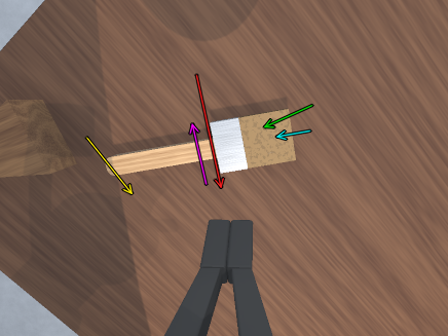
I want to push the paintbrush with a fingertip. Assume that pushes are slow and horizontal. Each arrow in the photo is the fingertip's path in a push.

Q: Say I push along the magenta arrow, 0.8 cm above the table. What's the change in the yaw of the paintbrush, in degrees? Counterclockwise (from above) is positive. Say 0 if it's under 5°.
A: -29
